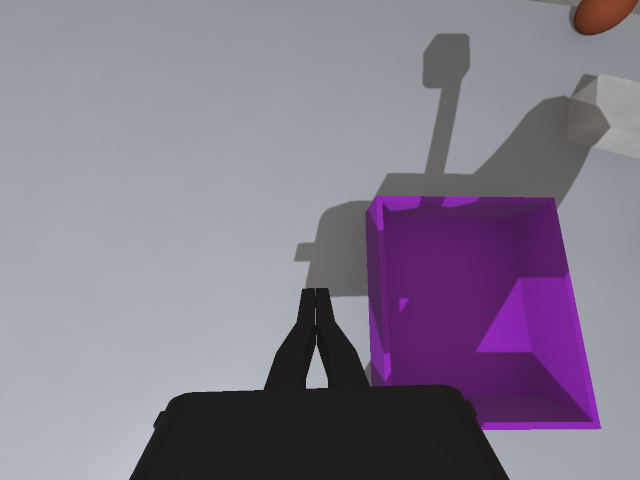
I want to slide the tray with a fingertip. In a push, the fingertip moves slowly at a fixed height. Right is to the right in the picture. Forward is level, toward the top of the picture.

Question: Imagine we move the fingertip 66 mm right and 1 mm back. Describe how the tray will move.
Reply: It slides along with almost no turn.

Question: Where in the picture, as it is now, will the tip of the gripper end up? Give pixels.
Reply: (411, 300)

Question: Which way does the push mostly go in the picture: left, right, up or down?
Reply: right

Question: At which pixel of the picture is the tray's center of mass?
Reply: (456, 300)
